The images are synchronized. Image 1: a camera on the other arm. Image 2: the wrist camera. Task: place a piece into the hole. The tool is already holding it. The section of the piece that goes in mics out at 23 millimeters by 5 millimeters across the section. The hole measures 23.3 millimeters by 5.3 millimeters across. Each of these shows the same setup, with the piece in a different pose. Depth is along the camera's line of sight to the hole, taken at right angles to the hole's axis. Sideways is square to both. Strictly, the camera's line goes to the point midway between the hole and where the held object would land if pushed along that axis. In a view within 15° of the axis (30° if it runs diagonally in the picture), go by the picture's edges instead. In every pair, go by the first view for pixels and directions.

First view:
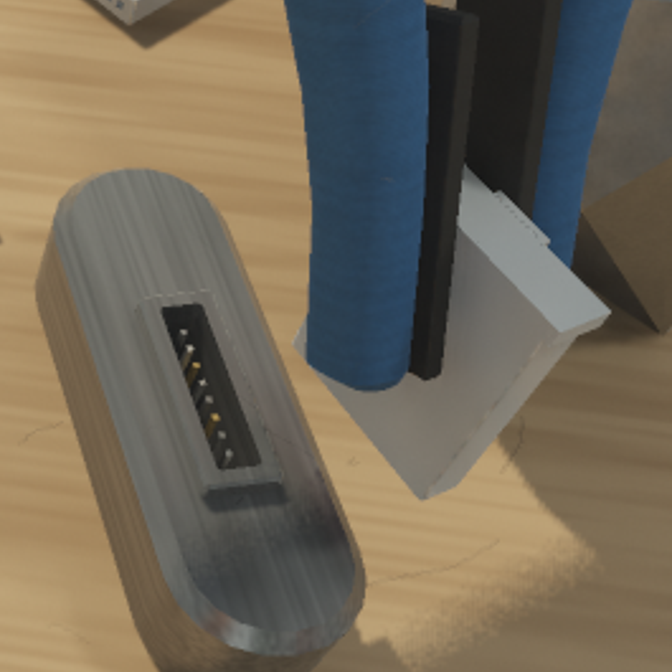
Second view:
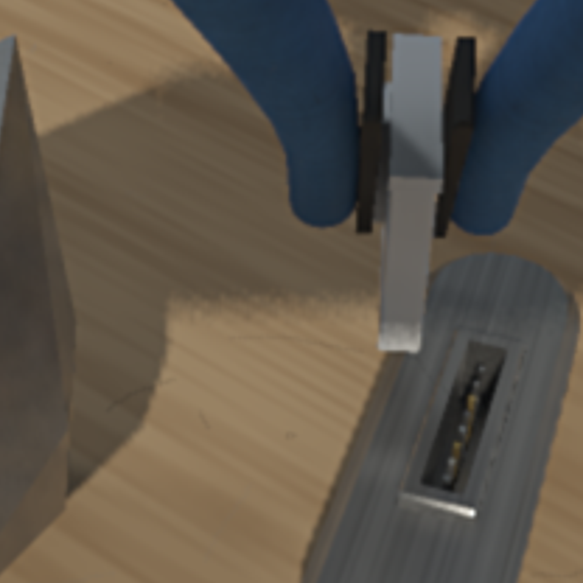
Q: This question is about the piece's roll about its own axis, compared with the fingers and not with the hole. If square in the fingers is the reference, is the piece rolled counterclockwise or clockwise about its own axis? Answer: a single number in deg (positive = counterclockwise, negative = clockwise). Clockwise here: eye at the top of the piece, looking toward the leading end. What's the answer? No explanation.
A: 0.0

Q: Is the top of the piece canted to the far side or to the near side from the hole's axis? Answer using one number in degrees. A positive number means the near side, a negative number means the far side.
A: -1.0

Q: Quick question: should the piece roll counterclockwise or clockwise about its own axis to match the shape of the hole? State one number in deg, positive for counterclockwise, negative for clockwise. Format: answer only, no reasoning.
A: -15.5
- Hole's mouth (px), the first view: [209, 383]
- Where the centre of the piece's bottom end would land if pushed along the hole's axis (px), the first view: [342, 452]
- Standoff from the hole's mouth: 8 mm

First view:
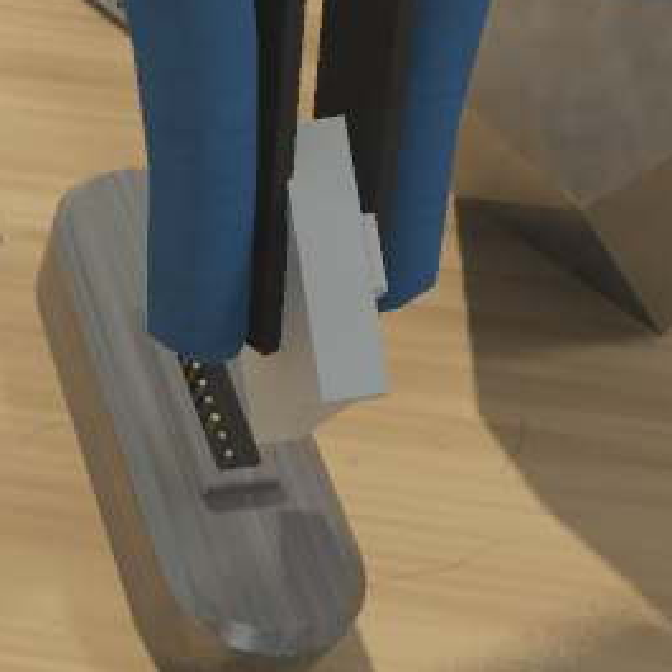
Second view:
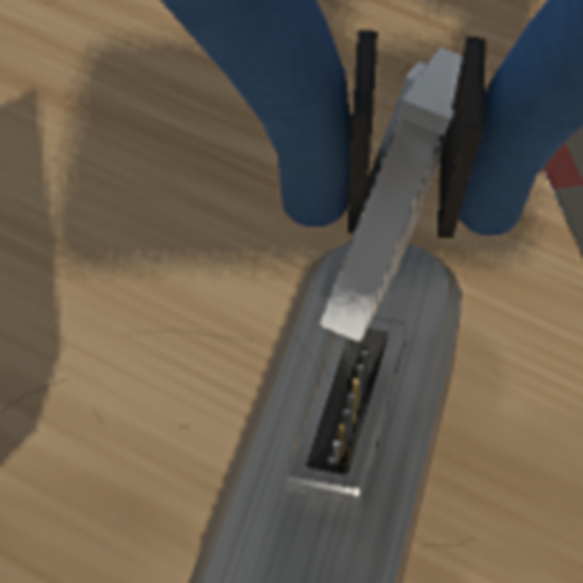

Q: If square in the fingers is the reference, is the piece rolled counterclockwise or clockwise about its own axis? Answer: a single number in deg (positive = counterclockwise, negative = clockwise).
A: -12.2

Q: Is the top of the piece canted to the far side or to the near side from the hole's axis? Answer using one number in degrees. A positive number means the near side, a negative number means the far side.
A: 24.7

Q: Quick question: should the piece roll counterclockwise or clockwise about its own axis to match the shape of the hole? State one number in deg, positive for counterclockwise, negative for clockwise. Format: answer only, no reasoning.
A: 3.6
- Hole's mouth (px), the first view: [209, 383]
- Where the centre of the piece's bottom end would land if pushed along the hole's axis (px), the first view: [220, 411]
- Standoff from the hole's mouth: 15 mm

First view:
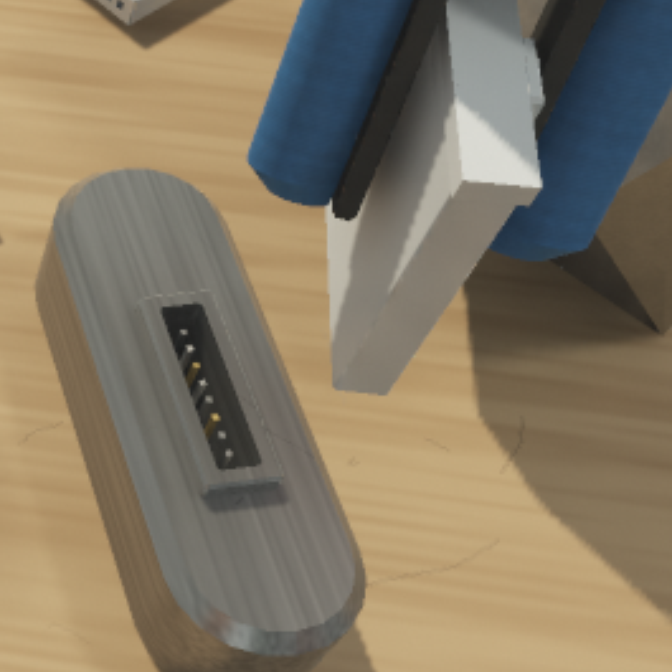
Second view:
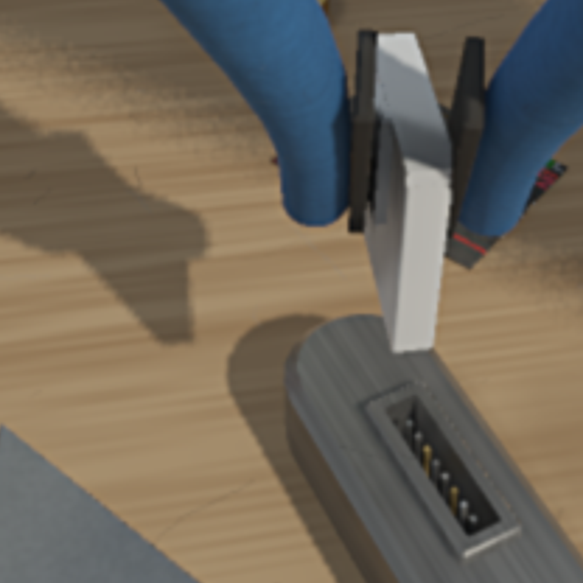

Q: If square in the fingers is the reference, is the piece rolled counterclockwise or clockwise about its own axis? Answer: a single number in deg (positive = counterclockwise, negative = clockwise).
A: 11.5

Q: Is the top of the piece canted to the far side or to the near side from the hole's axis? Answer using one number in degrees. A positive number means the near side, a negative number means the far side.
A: 2.2

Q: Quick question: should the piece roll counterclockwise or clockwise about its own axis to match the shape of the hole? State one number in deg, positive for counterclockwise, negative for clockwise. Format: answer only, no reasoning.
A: 17.6
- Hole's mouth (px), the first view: [209, 383]
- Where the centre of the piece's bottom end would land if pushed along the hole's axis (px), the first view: [259, 449]
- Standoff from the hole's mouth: 28 mm

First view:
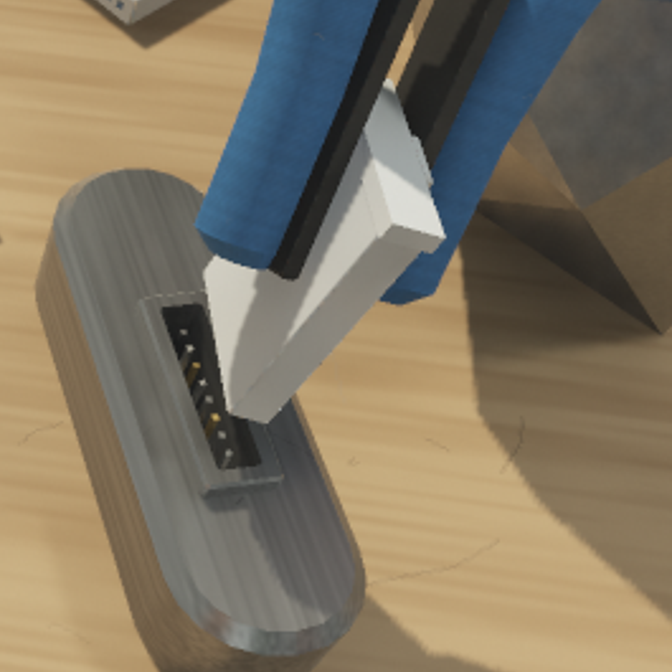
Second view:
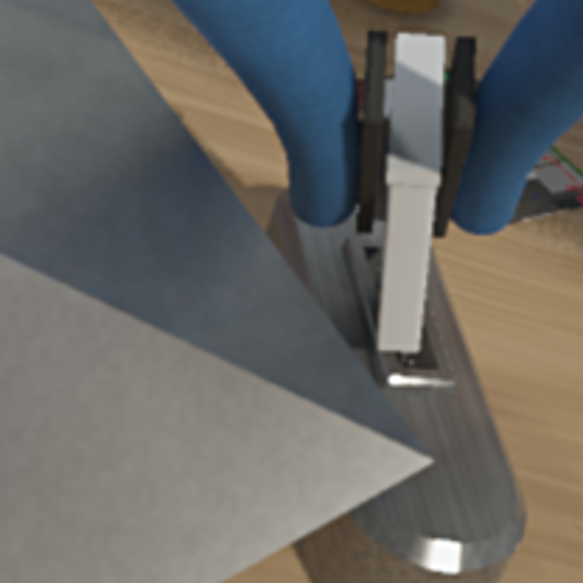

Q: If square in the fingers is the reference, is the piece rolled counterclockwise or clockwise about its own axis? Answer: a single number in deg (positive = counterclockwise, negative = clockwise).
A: -1.6

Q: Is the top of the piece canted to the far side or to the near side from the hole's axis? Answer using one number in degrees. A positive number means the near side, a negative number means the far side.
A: -13.3

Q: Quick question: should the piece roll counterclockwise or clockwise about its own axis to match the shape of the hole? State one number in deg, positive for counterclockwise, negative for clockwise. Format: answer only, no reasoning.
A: 13.8
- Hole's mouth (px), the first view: [209, 383]
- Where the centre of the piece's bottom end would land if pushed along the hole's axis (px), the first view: [220, 370]
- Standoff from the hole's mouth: 5 mm

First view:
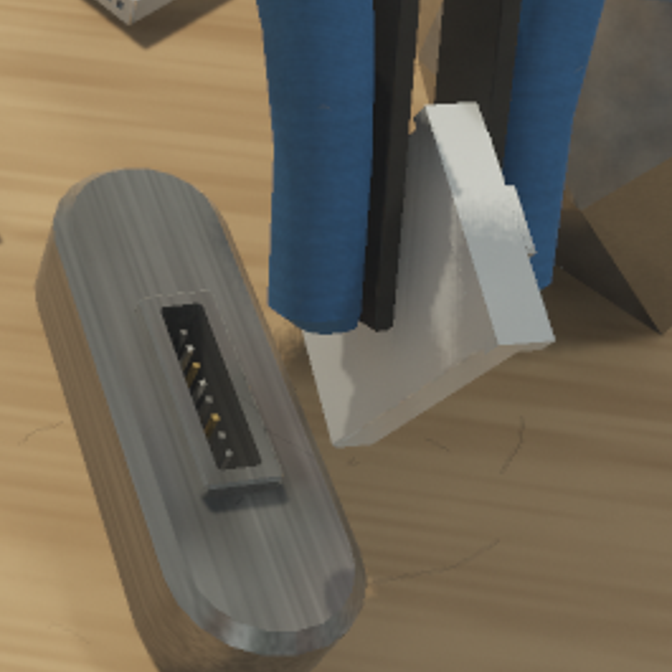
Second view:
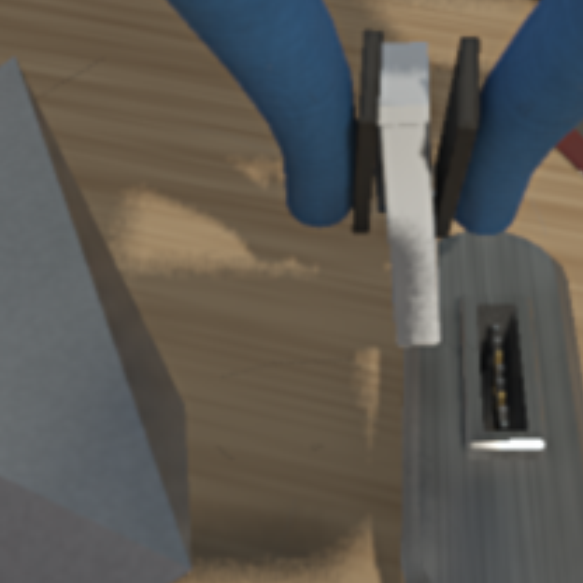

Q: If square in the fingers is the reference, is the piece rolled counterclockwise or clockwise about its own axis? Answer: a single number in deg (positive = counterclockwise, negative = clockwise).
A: -1.4

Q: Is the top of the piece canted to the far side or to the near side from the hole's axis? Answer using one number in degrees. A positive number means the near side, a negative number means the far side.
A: 7.0

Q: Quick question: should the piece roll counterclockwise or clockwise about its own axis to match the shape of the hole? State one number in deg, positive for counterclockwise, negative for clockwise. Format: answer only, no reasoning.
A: 0.0
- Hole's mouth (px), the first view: [209, 383]
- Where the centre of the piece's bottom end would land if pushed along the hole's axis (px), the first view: [301, 391]
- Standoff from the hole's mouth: 8 mm
